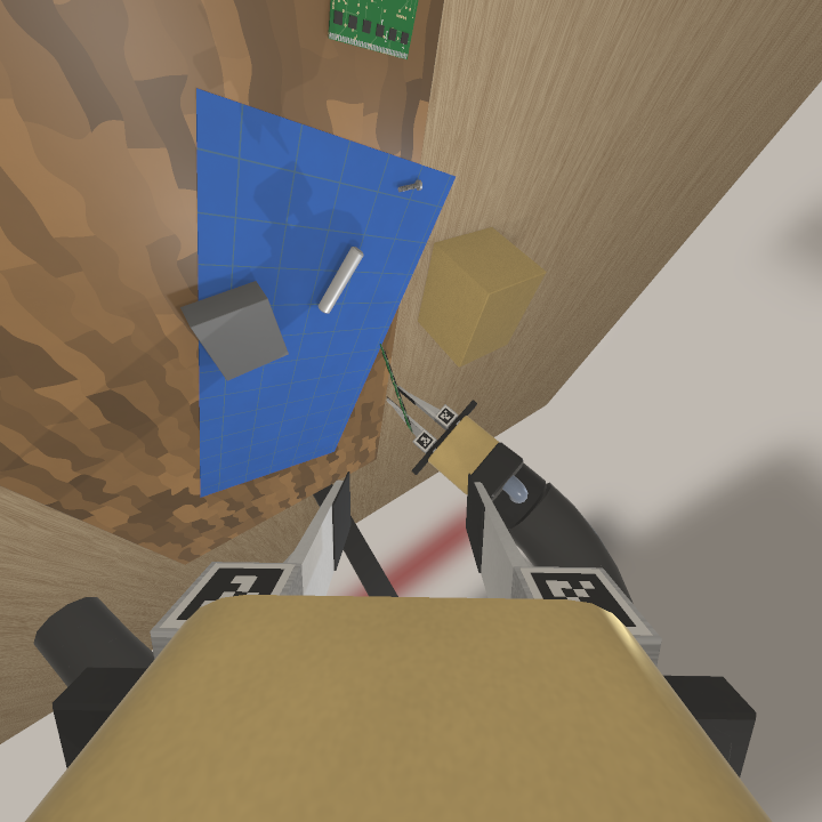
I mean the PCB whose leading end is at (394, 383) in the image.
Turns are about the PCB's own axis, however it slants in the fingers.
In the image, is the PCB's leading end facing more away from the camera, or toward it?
toward
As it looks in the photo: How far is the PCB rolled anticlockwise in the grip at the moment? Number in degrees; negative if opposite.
-30
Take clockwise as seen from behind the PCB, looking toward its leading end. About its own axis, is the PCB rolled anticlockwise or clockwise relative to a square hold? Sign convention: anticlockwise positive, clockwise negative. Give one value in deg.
30
